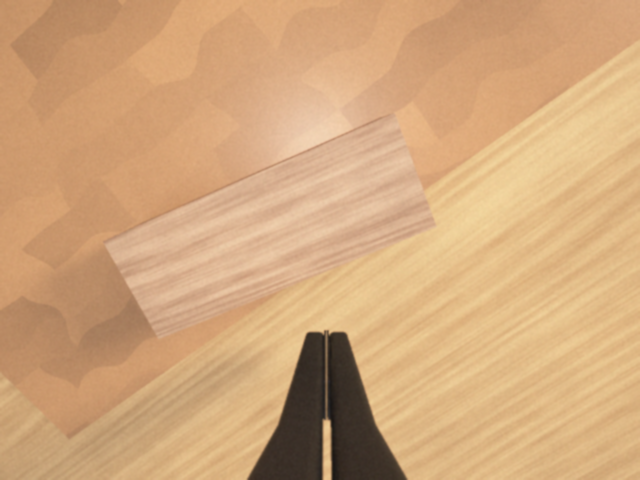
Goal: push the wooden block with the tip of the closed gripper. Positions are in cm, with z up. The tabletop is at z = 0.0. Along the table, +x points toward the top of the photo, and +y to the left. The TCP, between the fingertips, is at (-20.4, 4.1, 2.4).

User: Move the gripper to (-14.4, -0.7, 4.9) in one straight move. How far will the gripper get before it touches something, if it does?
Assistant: All the way
